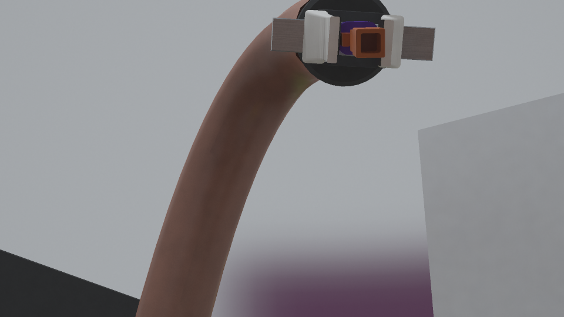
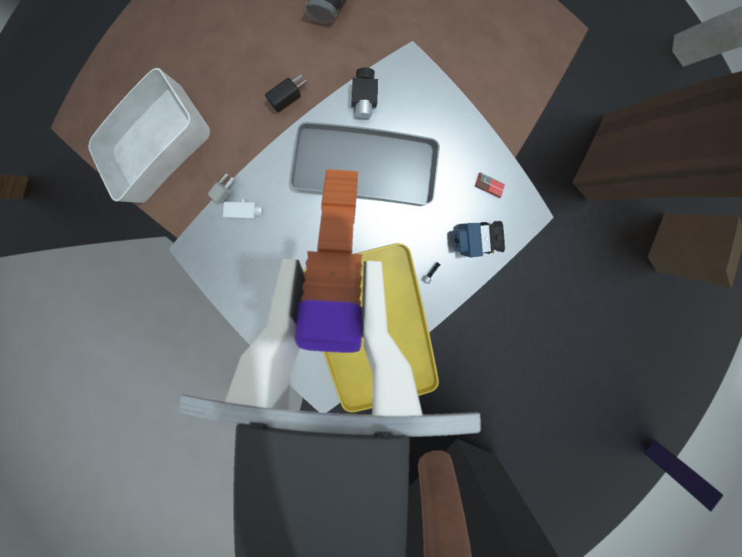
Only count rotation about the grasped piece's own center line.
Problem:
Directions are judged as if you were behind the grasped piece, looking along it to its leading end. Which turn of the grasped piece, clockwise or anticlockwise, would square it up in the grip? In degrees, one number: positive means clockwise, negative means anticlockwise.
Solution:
-5

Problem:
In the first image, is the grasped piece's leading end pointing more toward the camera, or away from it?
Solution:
Toward
